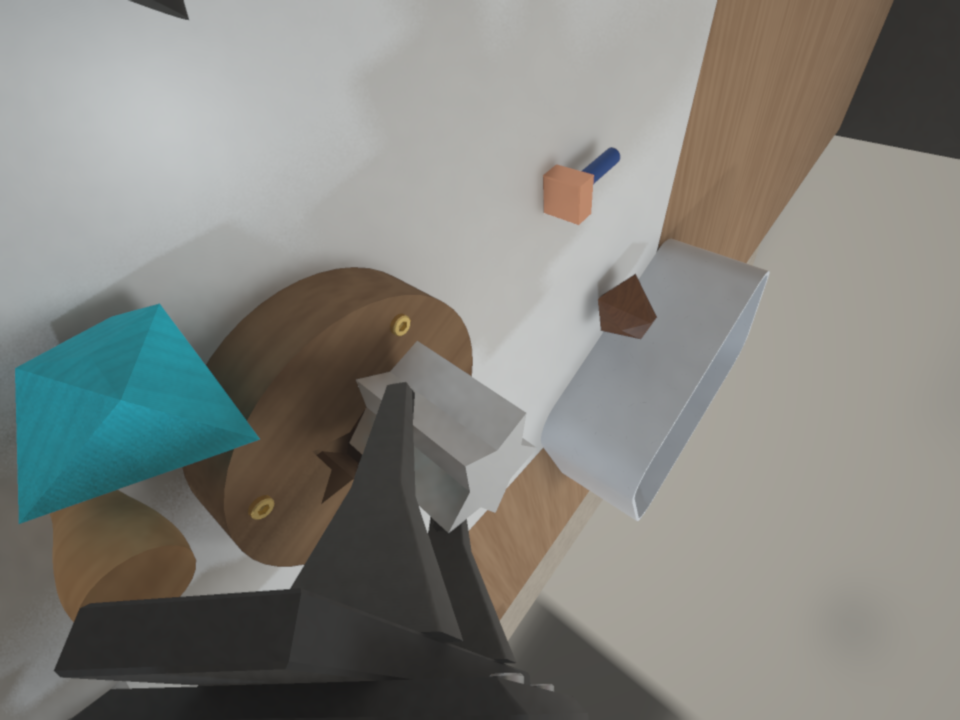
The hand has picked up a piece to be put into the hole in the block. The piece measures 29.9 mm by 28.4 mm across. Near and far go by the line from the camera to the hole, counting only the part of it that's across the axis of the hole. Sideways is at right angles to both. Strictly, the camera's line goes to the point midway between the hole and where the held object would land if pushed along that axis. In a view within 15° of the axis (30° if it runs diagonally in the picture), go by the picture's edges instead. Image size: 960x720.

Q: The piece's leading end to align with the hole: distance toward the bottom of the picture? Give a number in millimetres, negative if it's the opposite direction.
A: +16.4

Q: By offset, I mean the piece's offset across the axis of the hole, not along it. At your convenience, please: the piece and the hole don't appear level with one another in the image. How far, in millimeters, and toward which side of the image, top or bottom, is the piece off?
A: Toward the top, 16.4 mm

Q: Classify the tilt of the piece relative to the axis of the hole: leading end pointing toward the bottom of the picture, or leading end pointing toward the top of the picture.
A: up

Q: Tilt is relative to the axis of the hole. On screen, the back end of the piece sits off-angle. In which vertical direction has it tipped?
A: Down

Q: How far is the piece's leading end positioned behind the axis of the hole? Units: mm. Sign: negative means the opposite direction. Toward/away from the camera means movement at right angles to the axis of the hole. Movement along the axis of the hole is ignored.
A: -12.6

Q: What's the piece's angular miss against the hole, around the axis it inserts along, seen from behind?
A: 10 degrees clockwise

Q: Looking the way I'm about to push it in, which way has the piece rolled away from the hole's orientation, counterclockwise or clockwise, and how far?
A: Clockwise, 10°.

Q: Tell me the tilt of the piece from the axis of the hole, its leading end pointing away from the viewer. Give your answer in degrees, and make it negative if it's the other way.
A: +1
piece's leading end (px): [394, 396]
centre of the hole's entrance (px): [360, 450]
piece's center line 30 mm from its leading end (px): [481, 462]

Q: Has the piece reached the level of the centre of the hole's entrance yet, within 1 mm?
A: no
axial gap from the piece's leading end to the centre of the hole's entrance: 6.5 mm
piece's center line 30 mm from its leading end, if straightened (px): [484, 459]
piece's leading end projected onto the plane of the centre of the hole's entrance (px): [377, 384]
